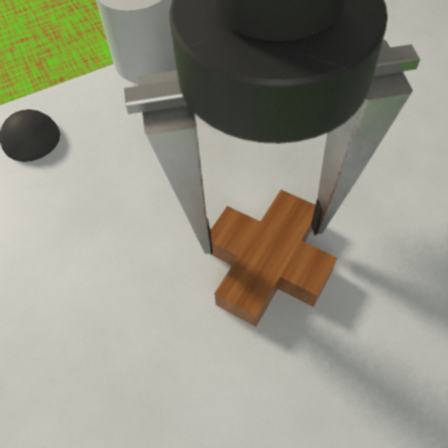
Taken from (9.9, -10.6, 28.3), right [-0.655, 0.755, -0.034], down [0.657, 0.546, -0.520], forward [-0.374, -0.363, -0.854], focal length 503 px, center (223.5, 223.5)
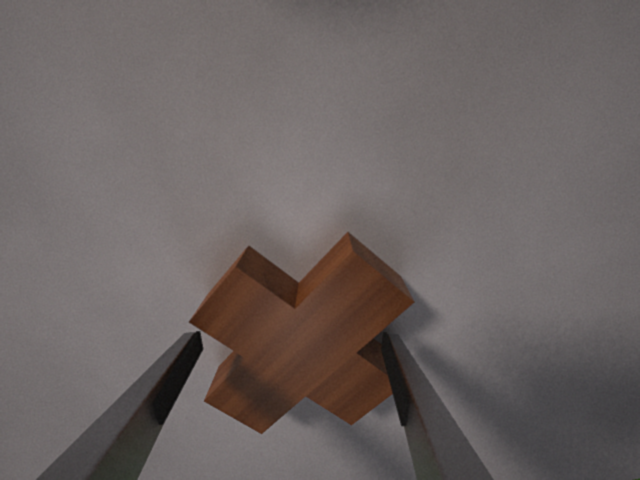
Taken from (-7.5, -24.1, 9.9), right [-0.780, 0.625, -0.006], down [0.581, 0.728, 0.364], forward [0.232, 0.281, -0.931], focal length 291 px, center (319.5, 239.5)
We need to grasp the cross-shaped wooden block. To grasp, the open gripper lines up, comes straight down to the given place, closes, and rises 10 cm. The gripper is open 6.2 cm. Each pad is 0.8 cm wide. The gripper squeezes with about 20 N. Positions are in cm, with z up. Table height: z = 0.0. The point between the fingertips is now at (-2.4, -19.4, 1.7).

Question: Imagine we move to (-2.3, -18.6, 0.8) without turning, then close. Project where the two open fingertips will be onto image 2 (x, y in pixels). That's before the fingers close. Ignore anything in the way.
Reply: (225, 336) and (386, 337)

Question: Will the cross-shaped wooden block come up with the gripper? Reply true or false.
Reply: true
